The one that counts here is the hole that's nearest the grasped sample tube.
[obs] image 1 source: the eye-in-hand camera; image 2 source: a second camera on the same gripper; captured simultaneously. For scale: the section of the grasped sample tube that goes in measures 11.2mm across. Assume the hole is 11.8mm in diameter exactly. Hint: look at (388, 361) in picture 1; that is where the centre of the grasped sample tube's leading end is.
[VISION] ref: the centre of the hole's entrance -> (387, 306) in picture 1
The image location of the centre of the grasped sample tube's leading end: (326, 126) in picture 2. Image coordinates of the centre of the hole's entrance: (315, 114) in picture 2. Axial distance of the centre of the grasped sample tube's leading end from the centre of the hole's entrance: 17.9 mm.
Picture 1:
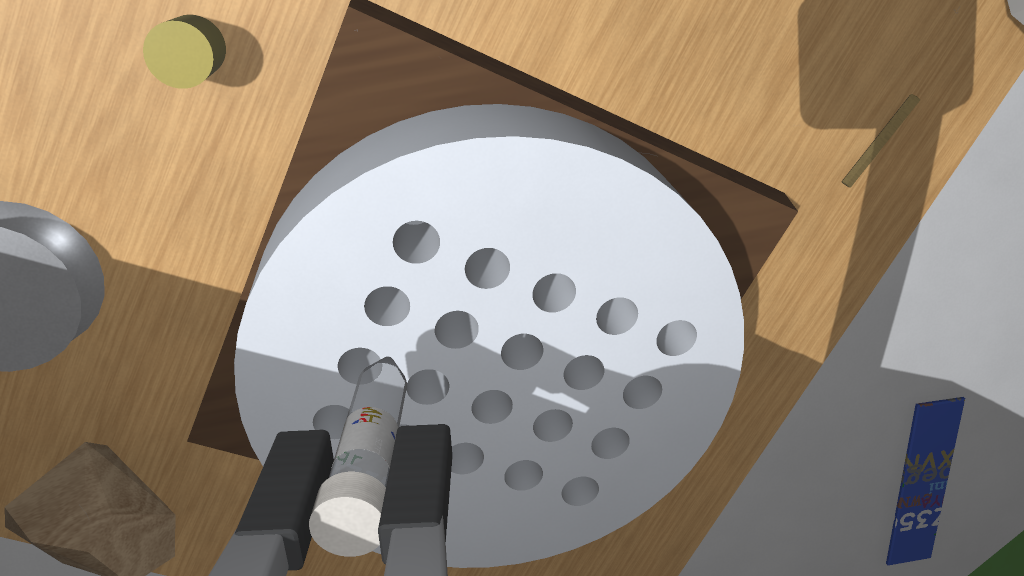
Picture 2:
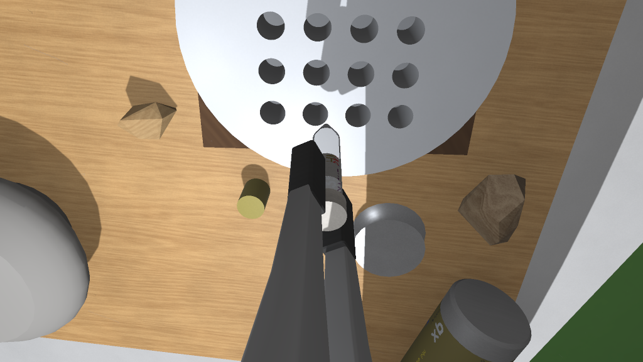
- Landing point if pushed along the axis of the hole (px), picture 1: (388, 324)
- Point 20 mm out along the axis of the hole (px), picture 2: (314, 132)
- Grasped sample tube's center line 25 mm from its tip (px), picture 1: (373, 421)
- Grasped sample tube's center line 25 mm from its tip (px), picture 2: (326, 160)
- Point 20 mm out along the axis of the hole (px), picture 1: (386, 347)
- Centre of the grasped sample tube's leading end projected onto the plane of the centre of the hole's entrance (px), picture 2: (326, 110)

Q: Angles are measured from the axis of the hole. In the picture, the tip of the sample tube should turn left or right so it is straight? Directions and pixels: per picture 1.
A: left

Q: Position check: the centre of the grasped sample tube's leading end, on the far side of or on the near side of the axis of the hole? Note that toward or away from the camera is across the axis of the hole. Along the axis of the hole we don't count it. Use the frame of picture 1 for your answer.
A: Far side

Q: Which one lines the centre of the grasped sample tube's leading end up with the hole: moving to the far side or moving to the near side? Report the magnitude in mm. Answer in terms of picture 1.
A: 5.3 mm to the near side

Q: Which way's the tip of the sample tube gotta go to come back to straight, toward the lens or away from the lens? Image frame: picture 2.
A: Away

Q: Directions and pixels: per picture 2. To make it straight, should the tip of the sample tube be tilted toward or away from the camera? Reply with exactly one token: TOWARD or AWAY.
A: AWAY
